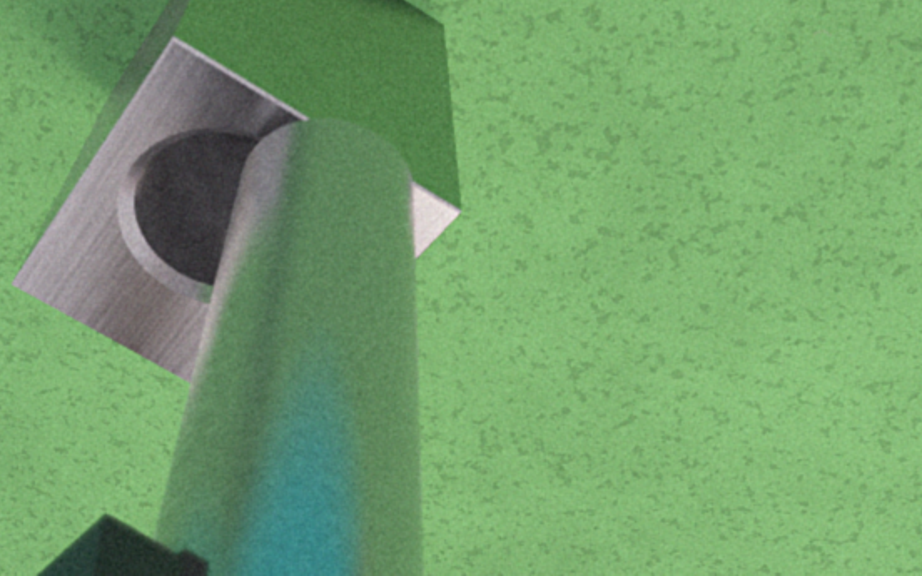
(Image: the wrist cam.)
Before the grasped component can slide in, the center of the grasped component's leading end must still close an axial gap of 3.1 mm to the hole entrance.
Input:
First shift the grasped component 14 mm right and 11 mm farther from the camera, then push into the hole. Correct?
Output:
No. That move goes the wrong way. Shift the grasped component 14 mm left and 11 mm farther from the camera. Then guide it straight in.
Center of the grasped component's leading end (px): (326, 192)
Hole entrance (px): (224, 221)
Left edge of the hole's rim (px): (130, 203)
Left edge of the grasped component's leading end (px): (241, 176)
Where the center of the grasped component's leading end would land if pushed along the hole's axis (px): (327, 180)
